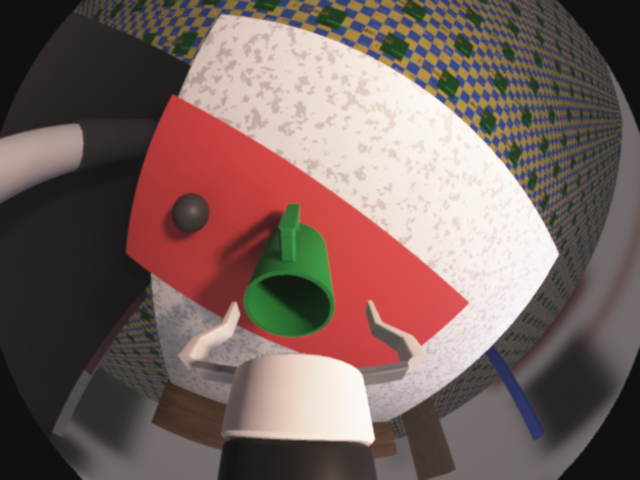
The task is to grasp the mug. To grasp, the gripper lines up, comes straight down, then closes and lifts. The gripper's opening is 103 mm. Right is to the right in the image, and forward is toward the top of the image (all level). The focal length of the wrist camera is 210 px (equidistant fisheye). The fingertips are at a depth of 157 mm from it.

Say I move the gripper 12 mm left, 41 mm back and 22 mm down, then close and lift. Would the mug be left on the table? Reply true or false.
true

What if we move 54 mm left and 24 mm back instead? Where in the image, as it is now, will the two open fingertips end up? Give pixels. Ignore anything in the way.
(193, 322) and (299, 330)

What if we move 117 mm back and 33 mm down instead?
(267, 356) and (347, 355)
